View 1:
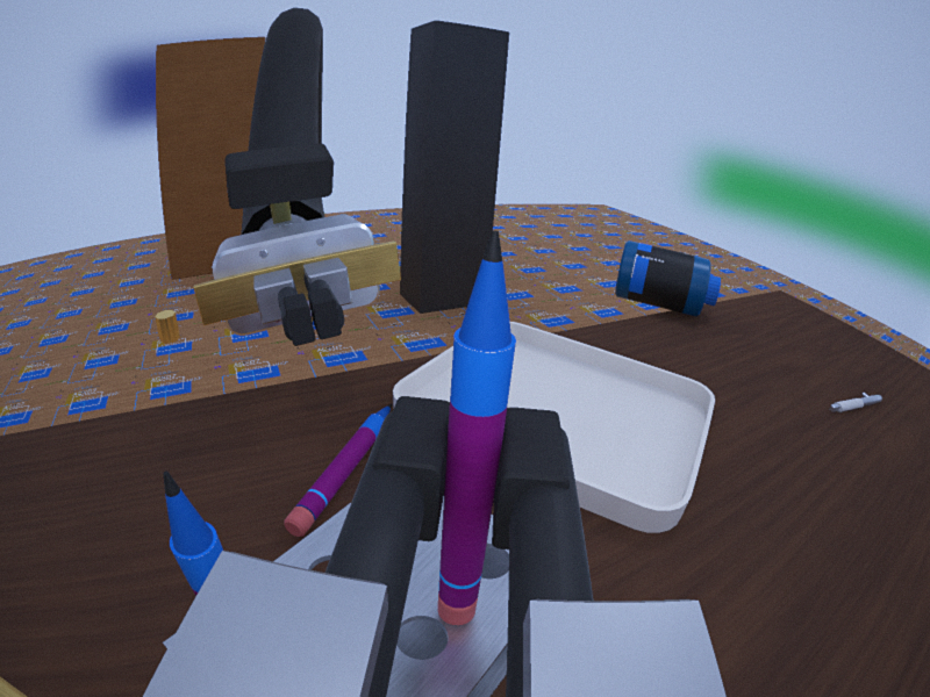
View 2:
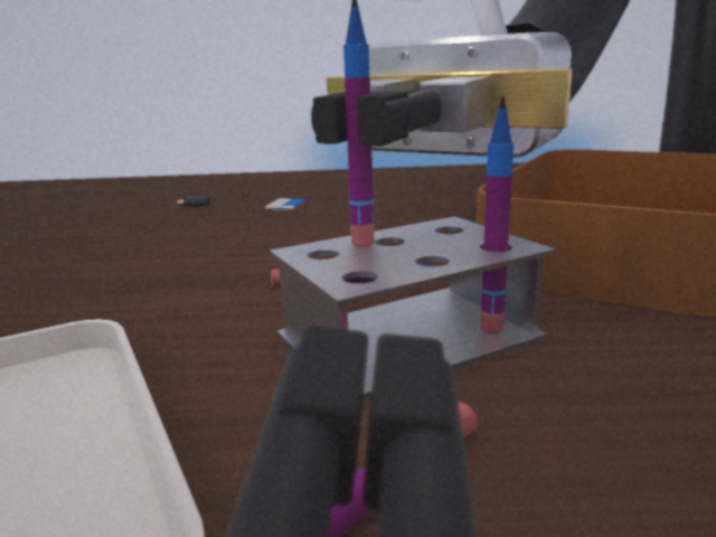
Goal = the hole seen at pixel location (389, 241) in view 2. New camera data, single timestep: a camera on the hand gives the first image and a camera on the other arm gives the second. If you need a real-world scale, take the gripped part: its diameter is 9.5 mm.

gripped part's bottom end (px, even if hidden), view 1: (456, 611)
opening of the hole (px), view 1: (421, 637)
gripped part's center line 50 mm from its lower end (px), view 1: (472, 466)
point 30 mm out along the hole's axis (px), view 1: (422, 566)
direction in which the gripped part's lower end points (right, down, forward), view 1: [-0.07, 0.88, 0.46]
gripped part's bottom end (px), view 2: (363, 244)
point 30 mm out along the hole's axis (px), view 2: (388, 169)
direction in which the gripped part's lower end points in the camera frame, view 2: [0.04, 0.94, 0.33]
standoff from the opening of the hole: 0.1 mm
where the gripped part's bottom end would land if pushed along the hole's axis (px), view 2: (363, 244)
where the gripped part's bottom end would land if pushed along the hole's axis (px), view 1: (456, 611)
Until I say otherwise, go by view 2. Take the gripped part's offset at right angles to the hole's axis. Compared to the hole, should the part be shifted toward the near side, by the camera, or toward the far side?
Toward the far side, 3.5 mm.
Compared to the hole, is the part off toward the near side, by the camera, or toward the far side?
Toward the near side, 3.5 mm.
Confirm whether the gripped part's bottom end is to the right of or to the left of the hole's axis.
left
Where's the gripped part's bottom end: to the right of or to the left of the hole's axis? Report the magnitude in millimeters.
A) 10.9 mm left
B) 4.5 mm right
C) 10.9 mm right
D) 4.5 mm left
A
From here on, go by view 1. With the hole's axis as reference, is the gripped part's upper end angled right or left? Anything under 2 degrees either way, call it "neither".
neither
